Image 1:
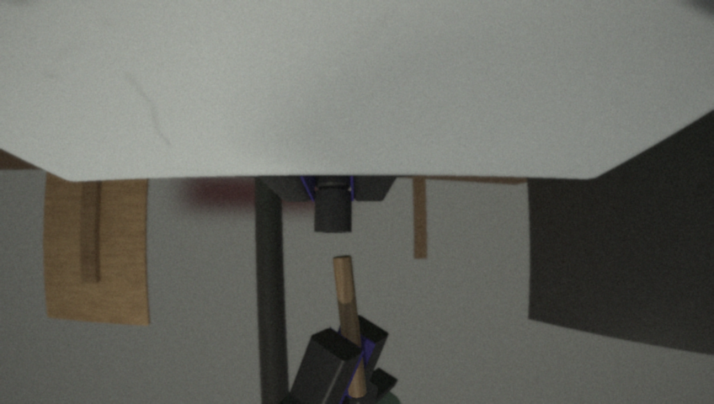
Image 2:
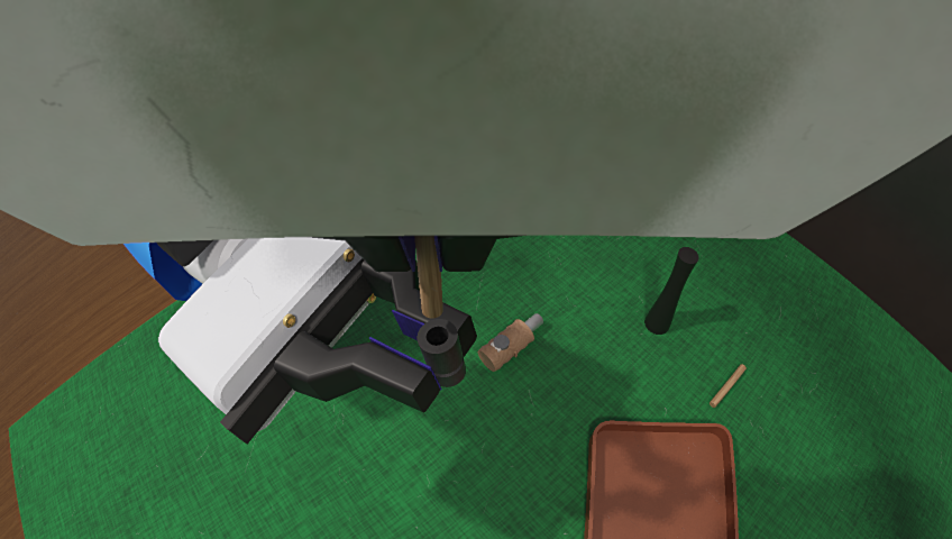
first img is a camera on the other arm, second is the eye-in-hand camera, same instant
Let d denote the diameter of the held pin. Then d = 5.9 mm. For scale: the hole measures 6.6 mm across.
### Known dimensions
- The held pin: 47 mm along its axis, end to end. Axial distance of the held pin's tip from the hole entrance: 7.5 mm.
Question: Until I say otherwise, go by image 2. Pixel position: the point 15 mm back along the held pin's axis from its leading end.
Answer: (429, 275)

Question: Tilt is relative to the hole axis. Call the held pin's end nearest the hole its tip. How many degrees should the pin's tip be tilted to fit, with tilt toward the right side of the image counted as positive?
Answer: 7.2°

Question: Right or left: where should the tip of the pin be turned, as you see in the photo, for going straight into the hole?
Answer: right

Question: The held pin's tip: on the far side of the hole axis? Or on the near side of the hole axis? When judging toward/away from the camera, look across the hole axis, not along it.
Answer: Far side

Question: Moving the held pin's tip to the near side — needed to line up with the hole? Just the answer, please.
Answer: Yes

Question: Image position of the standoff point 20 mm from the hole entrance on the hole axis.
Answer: (424, 294)

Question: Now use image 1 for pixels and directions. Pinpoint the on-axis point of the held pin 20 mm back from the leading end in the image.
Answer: (348, 318)

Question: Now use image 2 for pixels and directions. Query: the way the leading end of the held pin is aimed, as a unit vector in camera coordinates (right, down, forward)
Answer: [-0.02, 0.67, 0.74]

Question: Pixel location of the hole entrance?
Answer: (437, 335)

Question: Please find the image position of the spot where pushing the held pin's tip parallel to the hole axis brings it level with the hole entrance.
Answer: (436, 325)

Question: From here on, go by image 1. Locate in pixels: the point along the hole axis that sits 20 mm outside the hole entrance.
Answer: (332, 295)

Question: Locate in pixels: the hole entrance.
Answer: (332, 232)

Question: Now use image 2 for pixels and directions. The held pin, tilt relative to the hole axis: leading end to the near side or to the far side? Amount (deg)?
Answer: 0.9 degrees to the near side

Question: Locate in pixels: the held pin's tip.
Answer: (432, 310)

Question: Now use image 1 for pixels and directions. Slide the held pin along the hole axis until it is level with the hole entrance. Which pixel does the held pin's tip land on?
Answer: (342, 231)

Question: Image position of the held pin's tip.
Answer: (341, 256)

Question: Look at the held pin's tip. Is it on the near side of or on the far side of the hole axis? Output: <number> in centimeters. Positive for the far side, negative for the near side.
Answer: -0.23

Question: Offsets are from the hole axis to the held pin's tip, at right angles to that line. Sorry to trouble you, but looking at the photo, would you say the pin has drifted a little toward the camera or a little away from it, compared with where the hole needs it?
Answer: toward
